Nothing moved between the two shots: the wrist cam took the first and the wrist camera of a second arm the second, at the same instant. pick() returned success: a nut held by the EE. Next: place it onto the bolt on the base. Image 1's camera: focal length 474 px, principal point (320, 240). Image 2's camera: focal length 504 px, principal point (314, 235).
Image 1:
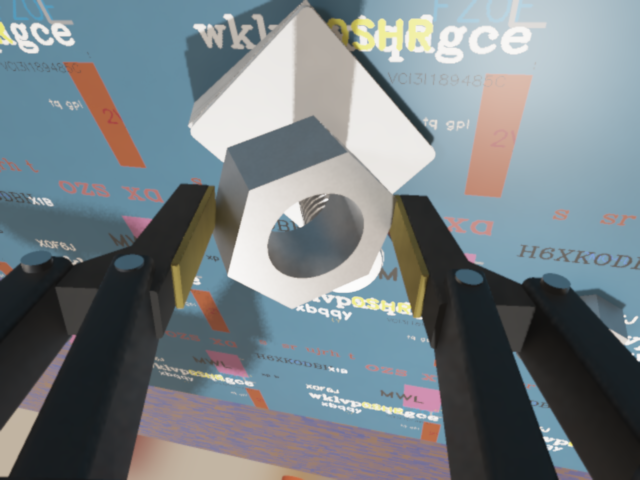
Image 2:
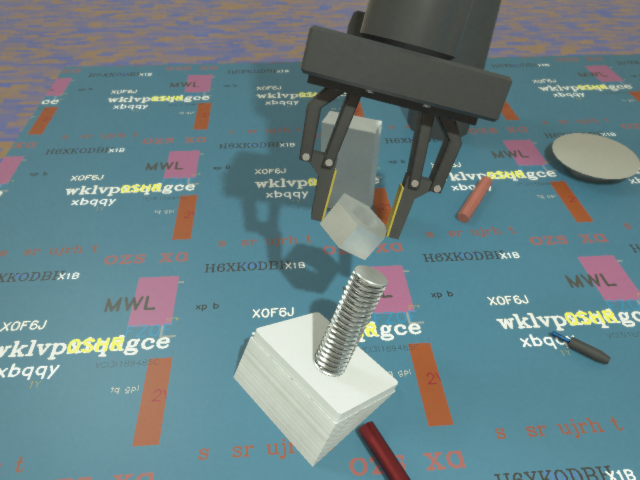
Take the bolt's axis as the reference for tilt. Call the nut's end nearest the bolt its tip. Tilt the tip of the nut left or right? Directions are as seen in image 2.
Right
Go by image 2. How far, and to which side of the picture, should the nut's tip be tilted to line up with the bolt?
16° to the right
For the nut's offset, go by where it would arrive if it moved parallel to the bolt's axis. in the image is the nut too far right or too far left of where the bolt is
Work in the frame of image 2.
too far left
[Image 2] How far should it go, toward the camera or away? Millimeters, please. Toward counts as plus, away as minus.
+23 mm
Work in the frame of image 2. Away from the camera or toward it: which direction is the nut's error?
Away from the camera.
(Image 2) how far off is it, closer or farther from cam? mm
farther, 23 mm
